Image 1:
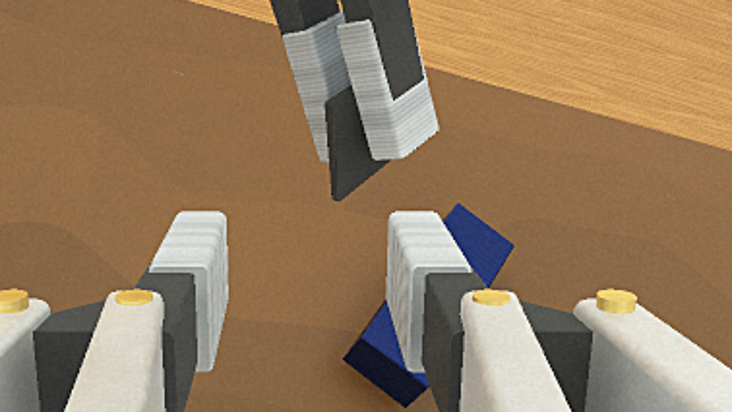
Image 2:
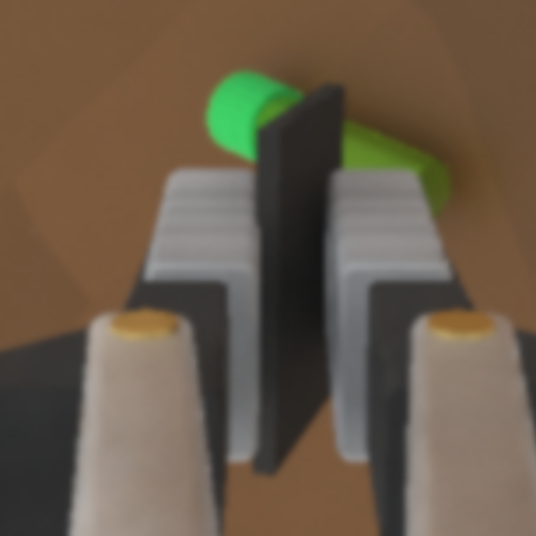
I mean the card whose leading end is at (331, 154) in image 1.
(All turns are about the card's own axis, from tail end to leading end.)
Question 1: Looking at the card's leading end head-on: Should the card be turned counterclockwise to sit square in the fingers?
yes
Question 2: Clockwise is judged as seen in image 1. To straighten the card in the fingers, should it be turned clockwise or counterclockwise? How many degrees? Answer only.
16° counterclockwise
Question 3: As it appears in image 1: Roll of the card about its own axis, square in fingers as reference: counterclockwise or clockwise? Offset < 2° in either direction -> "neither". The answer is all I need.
clockwise
